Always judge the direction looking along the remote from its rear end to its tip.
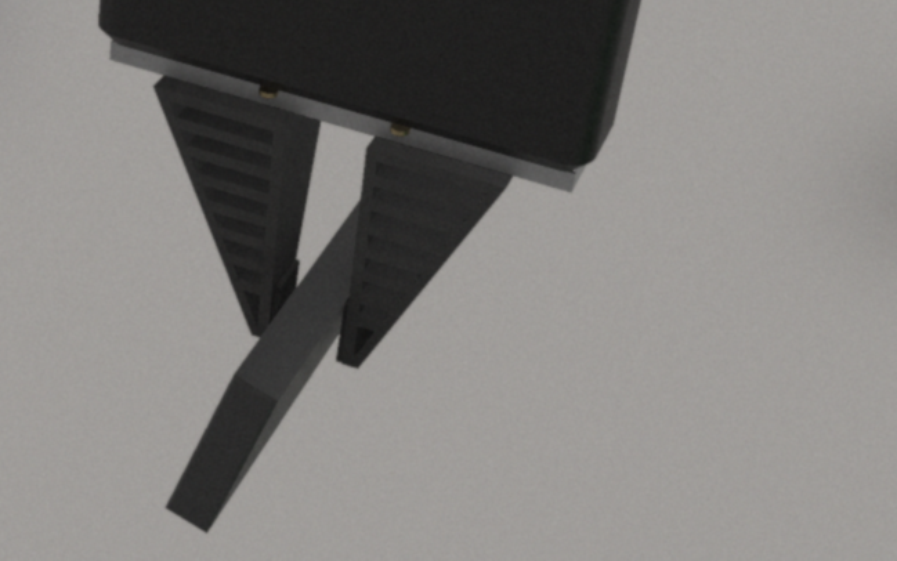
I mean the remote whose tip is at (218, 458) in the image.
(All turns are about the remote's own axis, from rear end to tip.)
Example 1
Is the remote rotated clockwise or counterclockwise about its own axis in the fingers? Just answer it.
Counterclockwise
